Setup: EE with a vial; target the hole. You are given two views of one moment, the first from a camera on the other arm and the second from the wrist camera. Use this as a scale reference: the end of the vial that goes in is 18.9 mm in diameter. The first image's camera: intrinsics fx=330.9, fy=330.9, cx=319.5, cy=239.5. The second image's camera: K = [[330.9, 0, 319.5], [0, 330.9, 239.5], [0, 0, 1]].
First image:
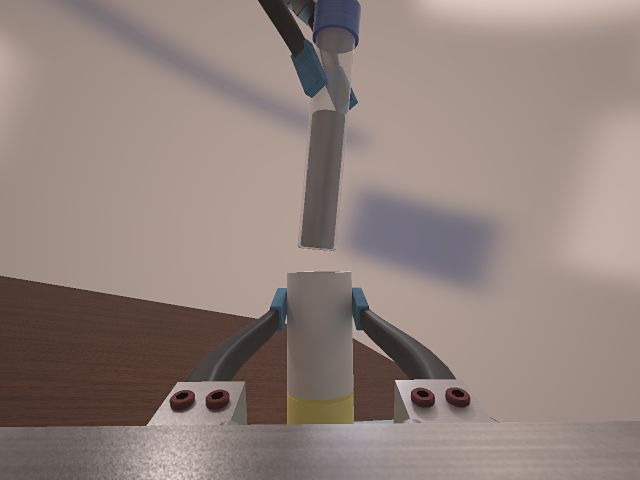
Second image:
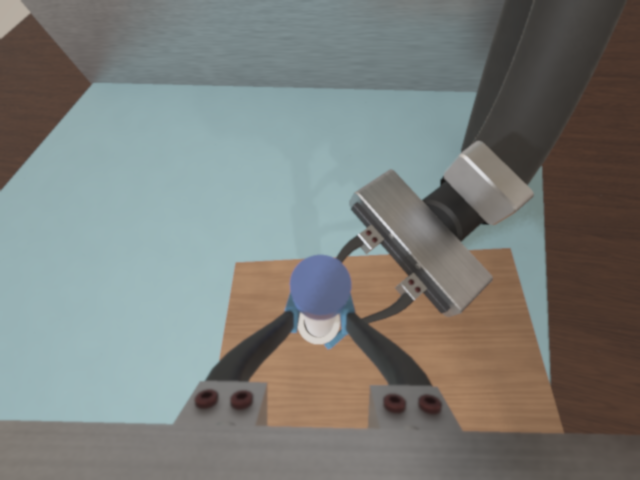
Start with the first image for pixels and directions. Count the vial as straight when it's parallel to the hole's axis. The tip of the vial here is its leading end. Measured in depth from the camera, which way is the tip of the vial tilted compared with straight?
Away from the camera
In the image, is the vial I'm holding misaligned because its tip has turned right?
No
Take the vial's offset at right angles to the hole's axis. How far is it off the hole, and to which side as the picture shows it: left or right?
1 mm to the left
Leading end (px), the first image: (316, 249)
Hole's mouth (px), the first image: (319, 272)
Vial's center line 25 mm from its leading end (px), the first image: (321, 197)
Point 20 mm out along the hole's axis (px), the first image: (318, 230)
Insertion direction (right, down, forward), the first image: [0.01, 1.00, -0.08]
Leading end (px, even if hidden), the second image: (319, 323)
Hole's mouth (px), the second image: (318, 322)
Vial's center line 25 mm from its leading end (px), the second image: (319, 318)
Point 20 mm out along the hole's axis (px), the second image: (318, 321)
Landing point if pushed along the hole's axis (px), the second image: (319, 323)
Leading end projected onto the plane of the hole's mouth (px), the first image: (316, 272)
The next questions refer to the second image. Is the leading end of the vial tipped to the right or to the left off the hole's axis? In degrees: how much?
1° right
